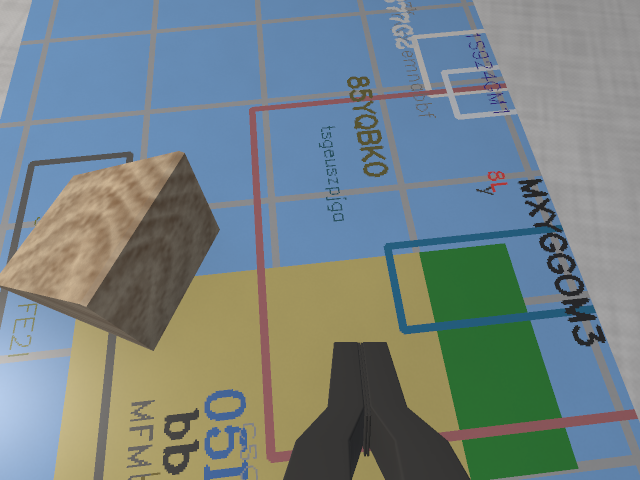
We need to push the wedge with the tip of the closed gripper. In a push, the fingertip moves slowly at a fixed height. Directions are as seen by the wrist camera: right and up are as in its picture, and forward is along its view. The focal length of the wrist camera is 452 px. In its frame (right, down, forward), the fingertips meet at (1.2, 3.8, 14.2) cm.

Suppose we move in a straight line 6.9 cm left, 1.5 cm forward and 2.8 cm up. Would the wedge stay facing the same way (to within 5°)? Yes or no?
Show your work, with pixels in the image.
The push goes from (359, 360) to (156, 268).
In the image, it goes mostly left.
The center of mass is at (115, 246). Projected to the push's height, it's at (118, 249).
The push's line passes through the center of mass.
Pushing left, through the center of mass, slides it with almost no turn.
Answer: Yes
